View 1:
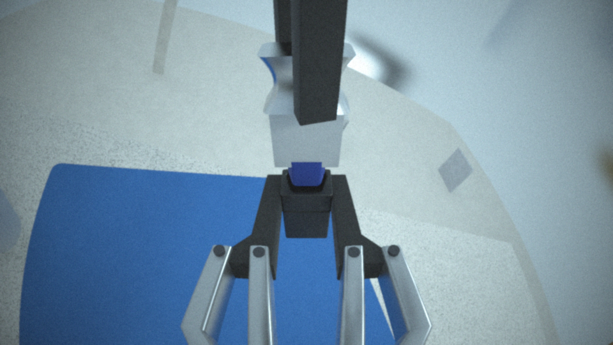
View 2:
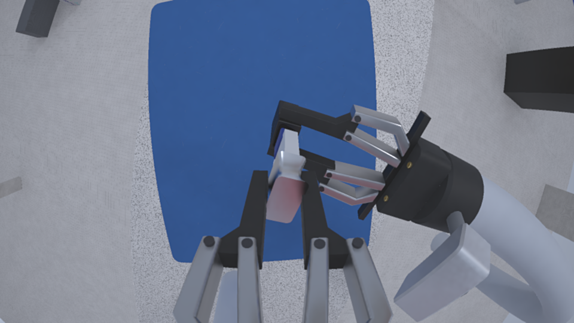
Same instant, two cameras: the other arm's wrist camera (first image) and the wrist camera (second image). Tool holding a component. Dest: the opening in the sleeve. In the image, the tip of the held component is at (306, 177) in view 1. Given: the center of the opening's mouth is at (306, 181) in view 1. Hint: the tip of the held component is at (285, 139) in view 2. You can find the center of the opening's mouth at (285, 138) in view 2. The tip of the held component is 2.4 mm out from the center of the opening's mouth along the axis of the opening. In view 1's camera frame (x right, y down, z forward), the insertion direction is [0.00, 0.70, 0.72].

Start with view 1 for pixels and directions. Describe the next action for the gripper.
It's lined up and straight, so slide it straight in.

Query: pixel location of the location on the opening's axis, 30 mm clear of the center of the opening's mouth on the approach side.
(306, 128)

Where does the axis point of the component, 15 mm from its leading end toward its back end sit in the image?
(306, 152)

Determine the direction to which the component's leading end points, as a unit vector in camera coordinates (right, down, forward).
[0.00, 0.70, 0.71]

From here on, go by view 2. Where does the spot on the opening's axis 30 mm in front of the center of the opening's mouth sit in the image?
(284, 163)

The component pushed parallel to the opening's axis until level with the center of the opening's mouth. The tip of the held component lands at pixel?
(285, 137)

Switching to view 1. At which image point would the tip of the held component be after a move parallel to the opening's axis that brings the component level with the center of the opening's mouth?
(306, 181)

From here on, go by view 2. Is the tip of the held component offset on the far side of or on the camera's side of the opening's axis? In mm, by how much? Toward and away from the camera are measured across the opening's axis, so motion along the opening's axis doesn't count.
0 mm
